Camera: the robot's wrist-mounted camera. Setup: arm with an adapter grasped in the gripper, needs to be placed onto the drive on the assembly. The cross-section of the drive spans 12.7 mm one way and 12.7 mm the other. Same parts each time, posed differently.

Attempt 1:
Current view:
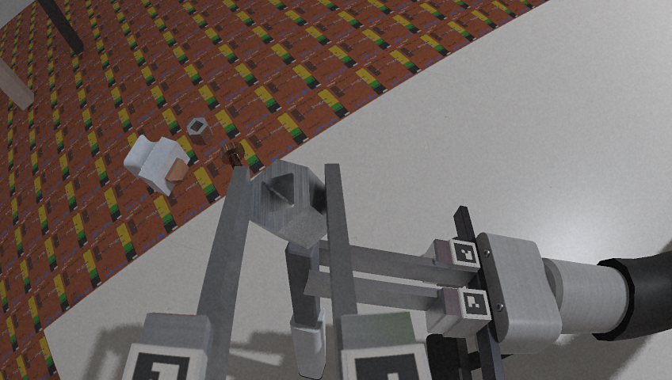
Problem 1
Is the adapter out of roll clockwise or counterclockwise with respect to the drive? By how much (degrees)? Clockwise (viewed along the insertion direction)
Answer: 14 deg counterclockwise

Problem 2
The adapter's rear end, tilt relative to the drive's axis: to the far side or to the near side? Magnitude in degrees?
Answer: 22 deg to the near side

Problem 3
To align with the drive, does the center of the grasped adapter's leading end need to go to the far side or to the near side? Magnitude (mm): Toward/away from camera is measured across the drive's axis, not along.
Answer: 4 mm to the far side

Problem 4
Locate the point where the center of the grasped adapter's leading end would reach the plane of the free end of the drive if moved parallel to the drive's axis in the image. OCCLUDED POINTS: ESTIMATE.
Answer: (308, 249)

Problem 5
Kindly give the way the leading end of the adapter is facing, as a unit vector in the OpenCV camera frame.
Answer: [0.36, 0.39, 0.85]

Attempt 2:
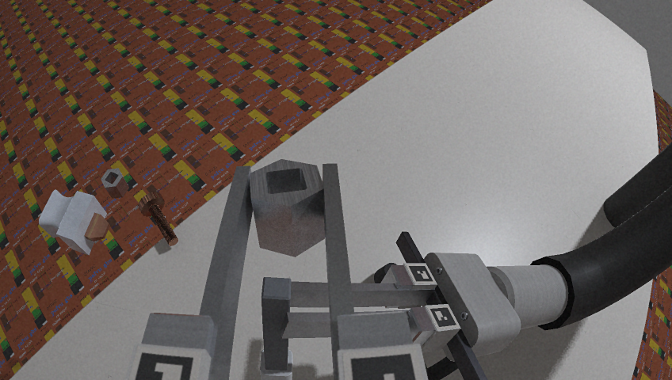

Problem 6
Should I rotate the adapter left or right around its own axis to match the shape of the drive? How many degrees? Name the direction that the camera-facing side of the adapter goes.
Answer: 10 deg left

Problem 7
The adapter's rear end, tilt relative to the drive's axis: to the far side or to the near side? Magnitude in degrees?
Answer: 3 deg to the near side

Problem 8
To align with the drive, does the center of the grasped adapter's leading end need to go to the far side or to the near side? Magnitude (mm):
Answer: 1 mm to the near side

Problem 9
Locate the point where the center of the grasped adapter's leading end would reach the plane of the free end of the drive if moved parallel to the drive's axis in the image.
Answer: (287, 286)

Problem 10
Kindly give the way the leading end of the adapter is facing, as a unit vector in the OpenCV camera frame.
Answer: [-0.01, 0.80, 0.61]

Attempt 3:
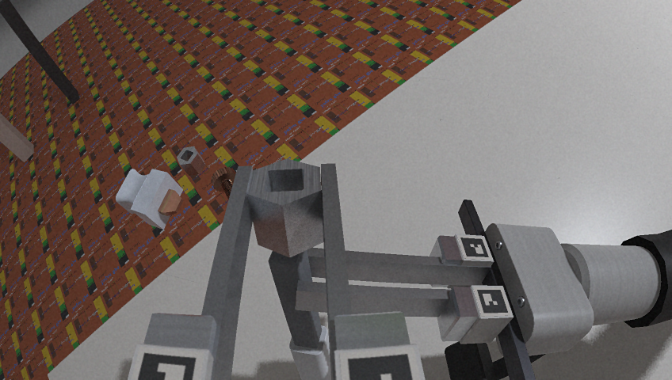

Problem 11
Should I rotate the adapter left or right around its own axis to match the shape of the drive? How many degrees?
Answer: 14 deg left

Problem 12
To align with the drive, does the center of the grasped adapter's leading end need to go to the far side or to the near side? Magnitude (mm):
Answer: 0 mm

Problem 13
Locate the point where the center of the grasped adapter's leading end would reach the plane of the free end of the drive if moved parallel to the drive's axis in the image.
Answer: (294, 248)

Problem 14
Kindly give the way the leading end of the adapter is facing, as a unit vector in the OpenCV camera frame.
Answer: [0.01, 0.81, 0.59]

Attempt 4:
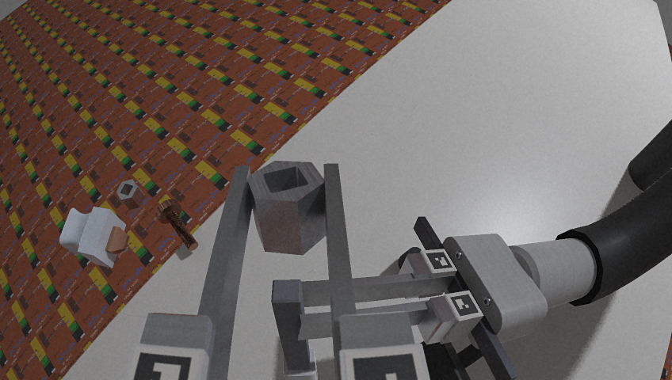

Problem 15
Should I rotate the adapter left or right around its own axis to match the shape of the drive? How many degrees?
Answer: 19 deg left

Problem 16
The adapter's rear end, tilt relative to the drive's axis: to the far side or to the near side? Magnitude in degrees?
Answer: 2 deg to the far side

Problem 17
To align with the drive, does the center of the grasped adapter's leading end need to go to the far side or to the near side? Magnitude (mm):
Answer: 3 mm to the near side

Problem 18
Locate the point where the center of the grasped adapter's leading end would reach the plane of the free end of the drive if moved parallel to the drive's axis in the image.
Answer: (297, 282)

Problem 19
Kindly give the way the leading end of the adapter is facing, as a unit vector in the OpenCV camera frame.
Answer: [0.02, 0.82, 0.57]
